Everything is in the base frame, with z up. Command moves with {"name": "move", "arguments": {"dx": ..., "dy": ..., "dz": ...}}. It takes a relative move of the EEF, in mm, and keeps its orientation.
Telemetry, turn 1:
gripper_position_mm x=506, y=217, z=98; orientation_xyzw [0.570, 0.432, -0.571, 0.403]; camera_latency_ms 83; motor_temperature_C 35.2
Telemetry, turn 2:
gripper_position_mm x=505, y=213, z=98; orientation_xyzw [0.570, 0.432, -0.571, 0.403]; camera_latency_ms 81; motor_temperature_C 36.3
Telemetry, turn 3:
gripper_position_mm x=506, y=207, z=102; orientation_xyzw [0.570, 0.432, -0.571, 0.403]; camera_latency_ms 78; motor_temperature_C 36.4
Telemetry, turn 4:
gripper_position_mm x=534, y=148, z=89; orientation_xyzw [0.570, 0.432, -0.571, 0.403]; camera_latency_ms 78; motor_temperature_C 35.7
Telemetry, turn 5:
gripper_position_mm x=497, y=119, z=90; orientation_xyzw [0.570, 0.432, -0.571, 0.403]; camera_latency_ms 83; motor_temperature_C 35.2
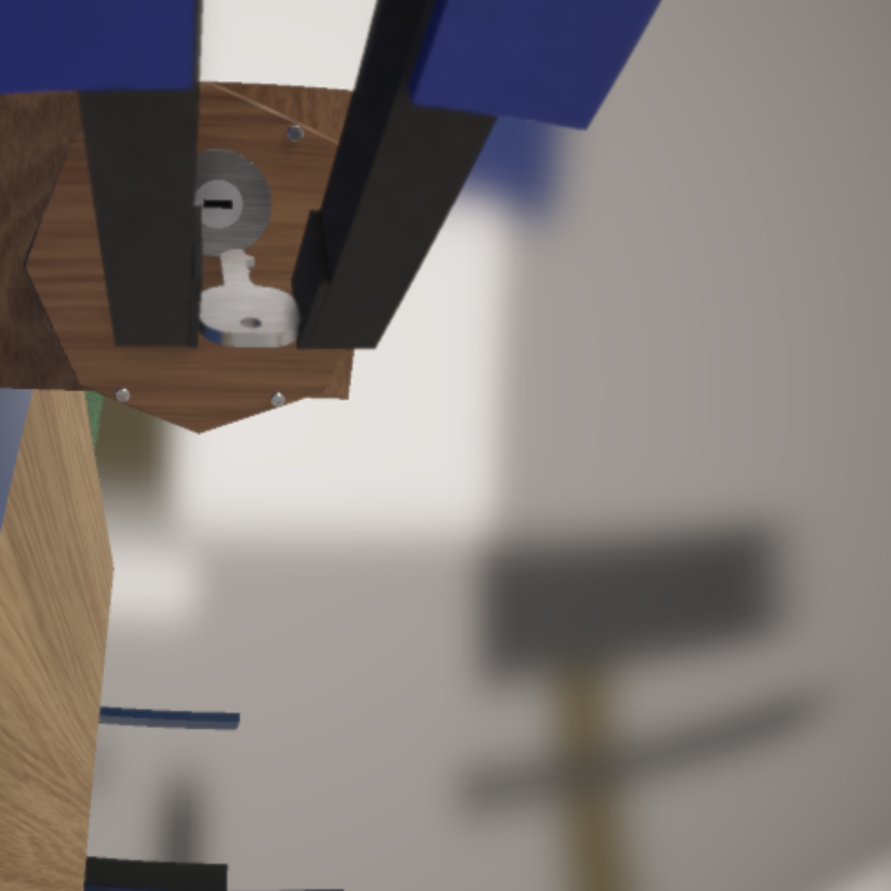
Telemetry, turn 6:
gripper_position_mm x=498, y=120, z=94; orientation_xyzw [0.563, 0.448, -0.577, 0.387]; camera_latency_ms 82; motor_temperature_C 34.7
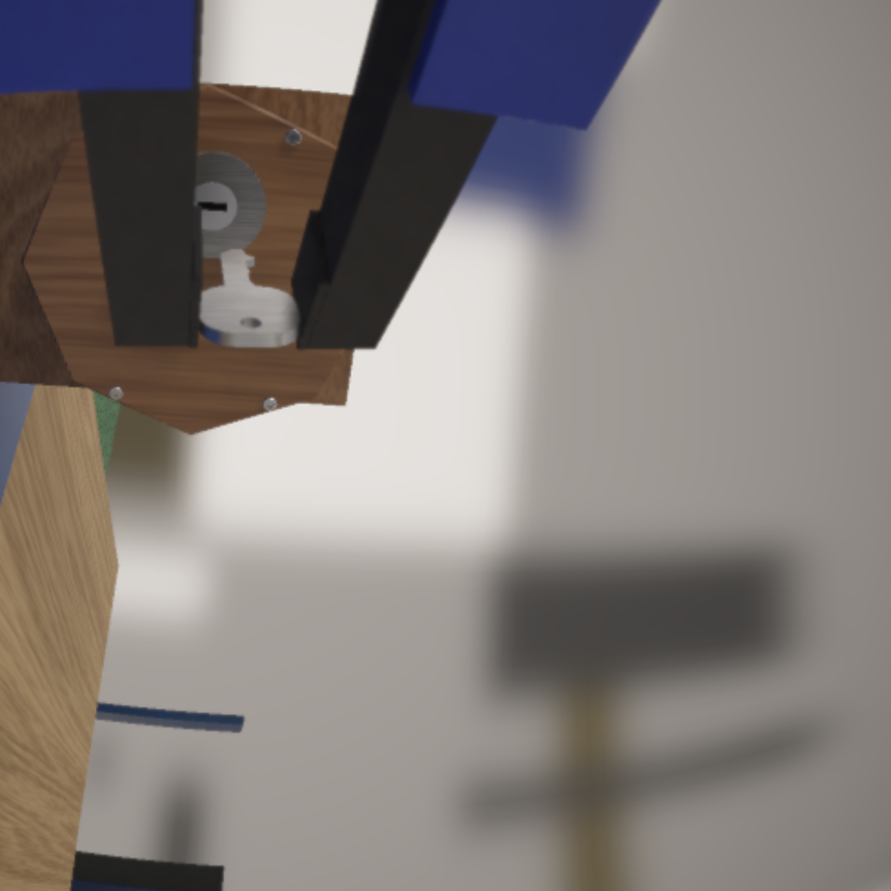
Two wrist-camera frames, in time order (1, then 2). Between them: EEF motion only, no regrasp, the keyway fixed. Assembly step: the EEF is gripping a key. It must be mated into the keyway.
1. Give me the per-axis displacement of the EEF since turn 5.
x=1, y=1, z=4
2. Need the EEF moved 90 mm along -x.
{"name": "move", "arguments": {"dx": -90, "dy": 0, "dz": 0}}
